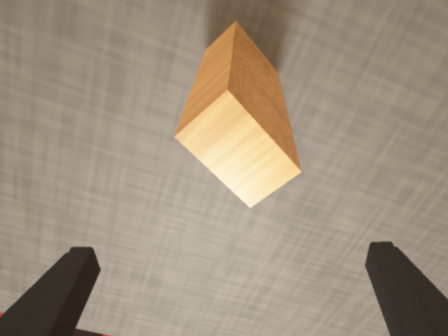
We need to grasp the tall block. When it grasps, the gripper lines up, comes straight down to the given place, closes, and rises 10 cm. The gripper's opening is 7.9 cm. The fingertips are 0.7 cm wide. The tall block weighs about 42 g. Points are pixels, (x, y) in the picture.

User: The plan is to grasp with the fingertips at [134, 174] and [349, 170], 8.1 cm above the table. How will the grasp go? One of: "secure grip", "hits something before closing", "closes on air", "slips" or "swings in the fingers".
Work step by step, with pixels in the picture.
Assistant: Way in: clear.
The fingers overlap it by 2.0 cm from their tips.
They meet a corner or a slope.
That's too steep for friction to hold.
Answer: slips
